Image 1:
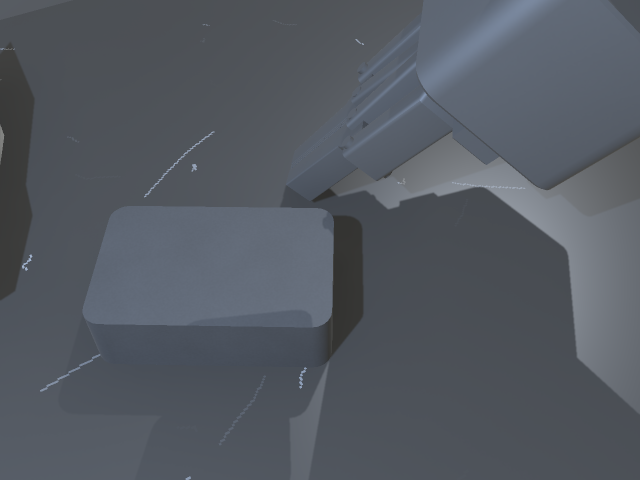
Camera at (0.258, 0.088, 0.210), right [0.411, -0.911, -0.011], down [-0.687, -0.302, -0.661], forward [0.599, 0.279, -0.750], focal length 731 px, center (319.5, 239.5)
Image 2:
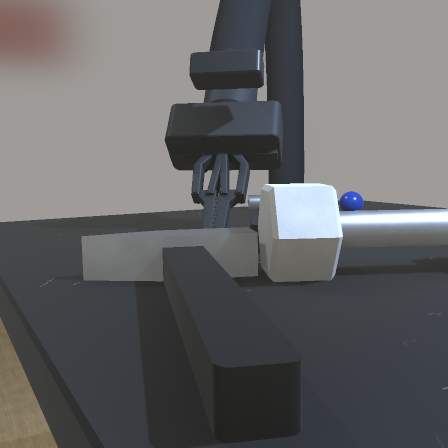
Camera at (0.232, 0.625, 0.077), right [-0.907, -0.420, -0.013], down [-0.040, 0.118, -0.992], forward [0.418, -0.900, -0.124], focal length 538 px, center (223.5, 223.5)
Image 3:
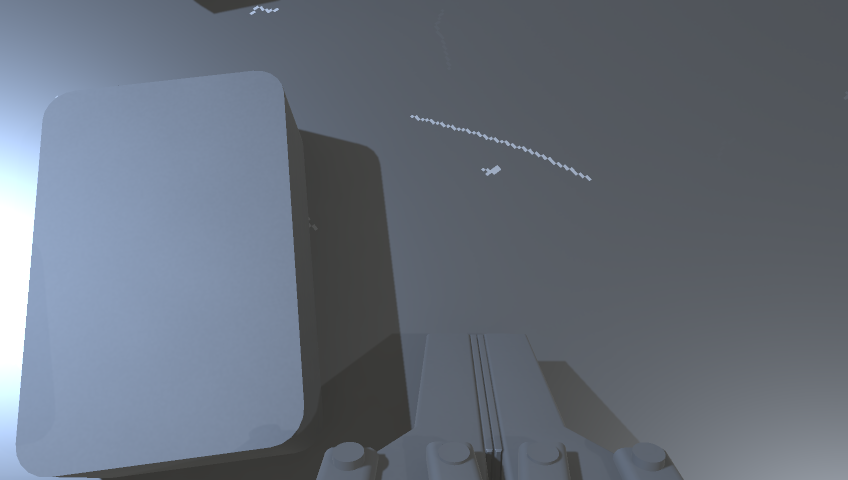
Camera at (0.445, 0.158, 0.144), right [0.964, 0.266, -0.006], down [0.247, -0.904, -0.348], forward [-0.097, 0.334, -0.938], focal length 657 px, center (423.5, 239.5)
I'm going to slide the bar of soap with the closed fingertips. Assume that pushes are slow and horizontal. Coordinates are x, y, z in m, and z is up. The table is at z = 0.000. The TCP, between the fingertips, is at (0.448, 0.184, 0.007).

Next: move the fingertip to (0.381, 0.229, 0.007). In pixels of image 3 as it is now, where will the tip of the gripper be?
(249, 103)

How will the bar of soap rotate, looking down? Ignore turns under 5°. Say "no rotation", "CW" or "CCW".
CCW
